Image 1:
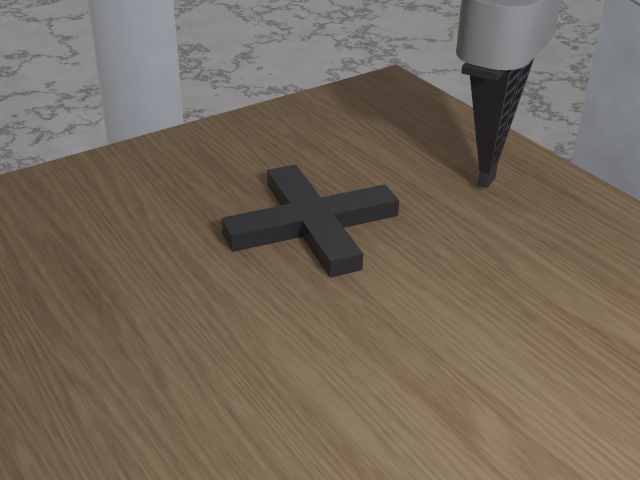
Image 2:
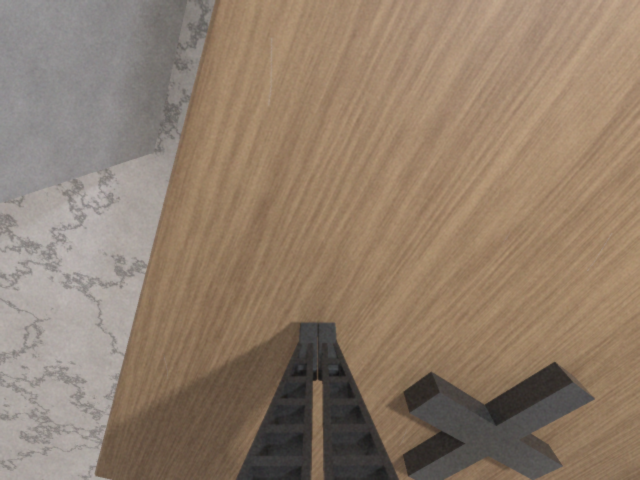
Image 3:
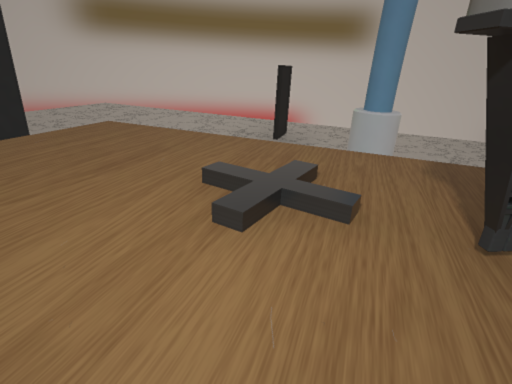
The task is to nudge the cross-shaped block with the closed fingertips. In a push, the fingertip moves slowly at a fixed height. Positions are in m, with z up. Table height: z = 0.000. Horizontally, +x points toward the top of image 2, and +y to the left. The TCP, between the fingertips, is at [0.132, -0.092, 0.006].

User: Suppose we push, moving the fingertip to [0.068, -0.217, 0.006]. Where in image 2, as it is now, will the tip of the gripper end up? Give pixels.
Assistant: [531, 409]

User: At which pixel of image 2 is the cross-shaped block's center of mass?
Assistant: [486, 430]

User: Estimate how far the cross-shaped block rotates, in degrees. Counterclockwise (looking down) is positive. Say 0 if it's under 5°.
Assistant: -19

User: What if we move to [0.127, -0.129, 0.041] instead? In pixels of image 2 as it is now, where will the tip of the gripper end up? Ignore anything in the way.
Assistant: [414, 403]
